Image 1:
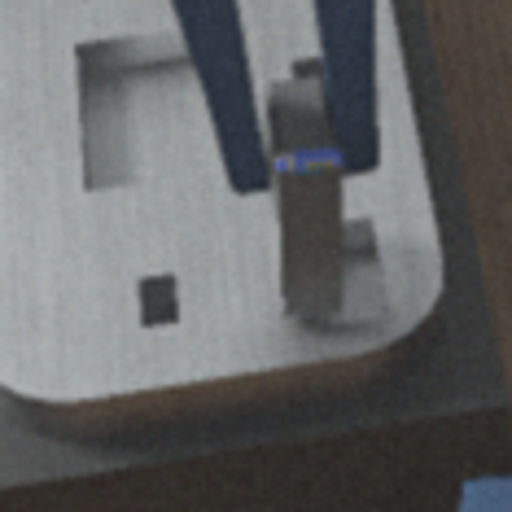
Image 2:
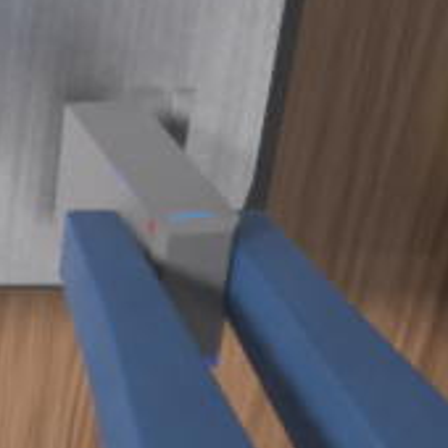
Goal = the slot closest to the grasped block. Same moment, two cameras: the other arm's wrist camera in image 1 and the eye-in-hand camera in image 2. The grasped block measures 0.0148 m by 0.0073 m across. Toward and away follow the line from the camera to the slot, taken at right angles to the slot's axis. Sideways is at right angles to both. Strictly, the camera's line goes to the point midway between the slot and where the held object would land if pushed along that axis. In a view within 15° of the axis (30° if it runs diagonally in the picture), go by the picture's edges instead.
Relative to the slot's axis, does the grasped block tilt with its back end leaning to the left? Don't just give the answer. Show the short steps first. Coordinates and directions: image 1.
Leading end at [304, 274]
20 mm back along its center line: [302, 148]
If it were straight, that would be at [283, 150]
The difference has a component of 18.9 px to the right
At about 8.9 px/mm, that's 18.9 / 8.9 = 2.1 mm
Its back end leans asin(2.1 / 20) = 6° that way, so its leading end points to the left
Answer: no
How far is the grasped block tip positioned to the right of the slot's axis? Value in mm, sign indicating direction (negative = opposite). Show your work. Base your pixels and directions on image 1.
Leading end at [304, 274], slot at [342, 270]
Gap along the axis ≈ 0.5 mm
Pushed straight in, it lands at [305, 277]
Its miss has a component of 37.6 px to the left
Scale that way ≈ 8.5 px/mm
Offset = 37.6 / 8.5 = 4.4 mm
Answer: -4.4
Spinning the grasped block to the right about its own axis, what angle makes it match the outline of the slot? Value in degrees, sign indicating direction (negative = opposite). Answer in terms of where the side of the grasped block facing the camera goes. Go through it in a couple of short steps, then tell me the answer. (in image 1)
Across its leading end, its midline runs from [281, 276] to [327, 271]
Matched to the slot, that would run from [281, 276] to [327, 272]
So it's rolled about 2° to the right
Answer: -2
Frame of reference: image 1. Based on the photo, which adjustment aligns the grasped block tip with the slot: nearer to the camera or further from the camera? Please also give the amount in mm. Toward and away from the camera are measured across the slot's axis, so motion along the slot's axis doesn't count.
0.0 mm
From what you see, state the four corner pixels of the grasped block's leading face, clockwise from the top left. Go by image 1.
[274, 238], [320, 233], [335, 311], [288, 316]
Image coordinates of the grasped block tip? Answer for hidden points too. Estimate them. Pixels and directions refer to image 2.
[91, 166]
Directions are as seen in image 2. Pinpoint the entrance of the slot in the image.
[135, 164]
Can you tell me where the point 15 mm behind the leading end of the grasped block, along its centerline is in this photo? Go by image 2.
[148, 243]
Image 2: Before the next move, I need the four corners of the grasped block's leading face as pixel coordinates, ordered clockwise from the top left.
[70, 107], [125, 104], [112, 223], [58, 226]
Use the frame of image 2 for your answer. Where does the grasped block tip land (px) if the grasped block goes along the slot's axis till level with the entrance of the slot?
[90, 164]
